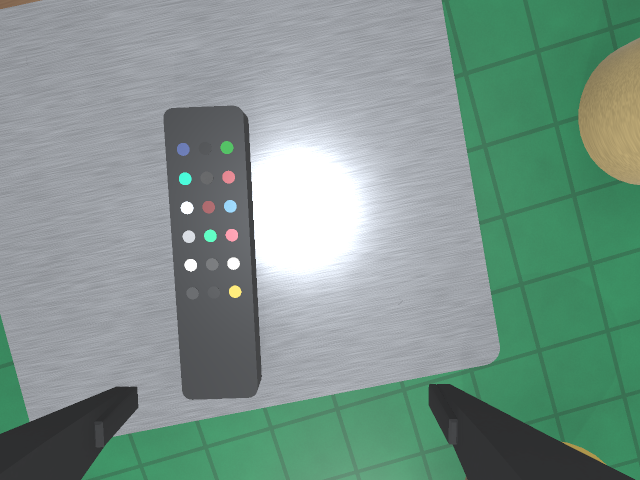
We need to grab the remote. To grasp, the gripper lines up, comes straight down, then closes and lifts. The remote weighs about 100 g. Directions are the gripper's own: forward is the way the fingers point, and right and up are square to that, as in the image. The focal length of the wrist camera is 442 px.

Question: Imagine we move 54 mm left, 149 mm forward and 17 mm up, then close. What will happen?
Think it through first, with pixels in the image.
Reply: Open fingertips: (150, 255) and (275, 254)
Their height above the table: 6 mm
Way in: clear.
The fingers overlap it by 11 mm from their tips.
Width at the pads: 43 mm
Once gripped, the pads press on it head-on.
Weight: about 100 g
Center of mass: (215, 255), 1 mm horizontally from the middle of where it's gripped
The pads can hold that.
Answer: It's held firmly, and lifts cleanly.

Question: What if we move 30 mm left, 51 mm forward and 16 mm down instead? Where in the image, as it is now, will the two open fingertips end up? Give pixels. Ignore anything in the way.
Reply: (115, 378) and (312, 376)

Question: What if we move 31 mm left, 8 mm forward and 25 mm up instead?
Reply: (30, 291) and (305, 289)
